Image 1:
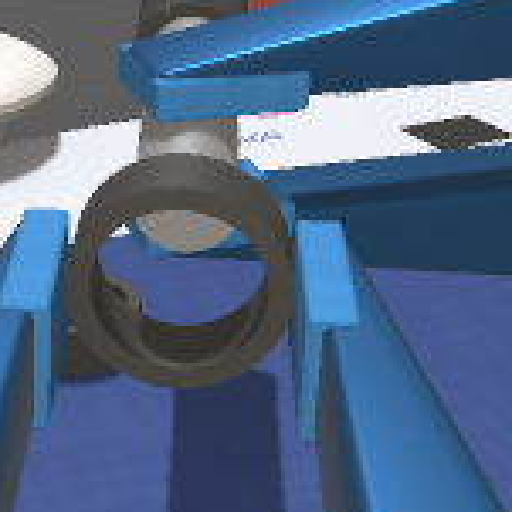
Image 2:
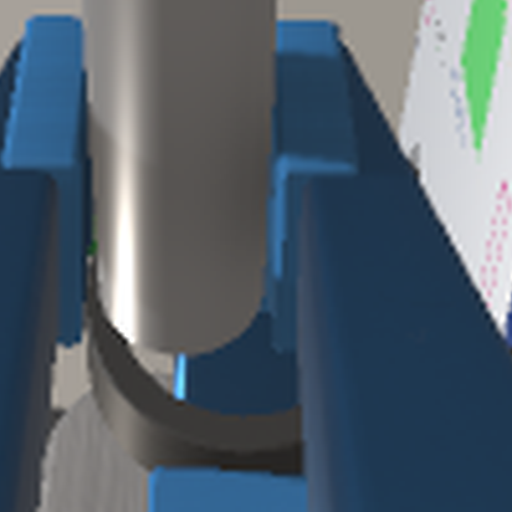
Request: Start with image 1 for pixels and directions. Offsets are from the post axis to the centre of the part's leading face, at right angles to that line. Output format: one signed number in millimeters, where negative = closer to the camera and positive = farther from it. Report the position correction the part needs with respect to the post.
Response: -6
